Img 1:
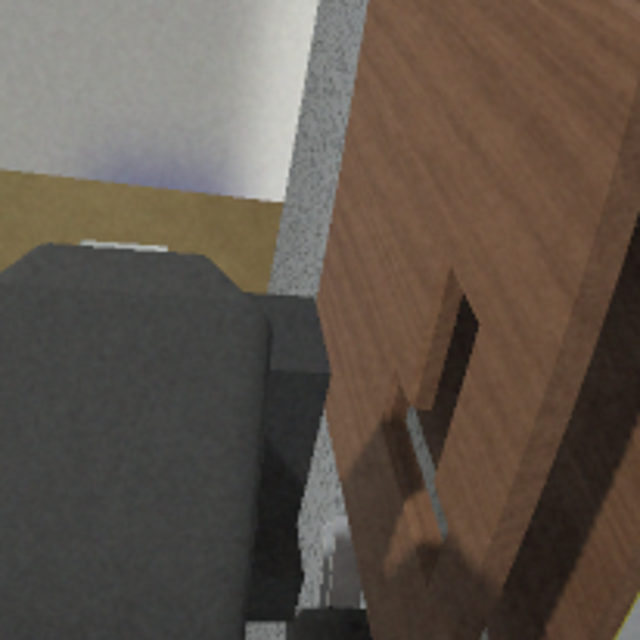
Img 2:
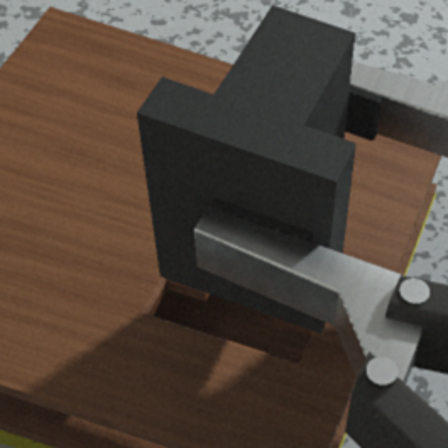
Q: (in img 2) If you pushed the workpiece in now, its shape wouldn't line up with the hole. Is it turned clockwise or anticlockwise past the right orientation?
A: It's turned clockwise past it.

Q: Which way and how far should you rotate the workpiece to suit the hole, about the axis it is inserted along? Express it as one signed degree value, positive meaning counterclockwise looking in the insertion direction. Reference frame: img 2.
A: +2°

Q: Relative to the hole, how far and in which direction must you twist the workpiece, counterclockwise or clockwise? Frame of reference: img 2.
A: Twist it 2° counterclockwise.

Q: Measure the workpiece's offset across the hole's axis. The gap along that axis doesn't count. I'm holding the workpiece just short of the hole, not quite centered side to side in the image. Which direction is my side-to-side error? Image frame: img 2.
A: Rightward.

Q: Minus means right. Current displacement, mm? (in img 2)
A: -4.1 mm

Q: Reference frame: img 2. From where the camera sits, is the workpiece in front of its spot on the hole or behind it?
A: in front

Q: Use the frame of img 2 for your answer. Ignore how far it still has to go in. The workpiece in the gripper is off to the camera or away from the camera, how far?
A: To the camera, 4.4 mm.
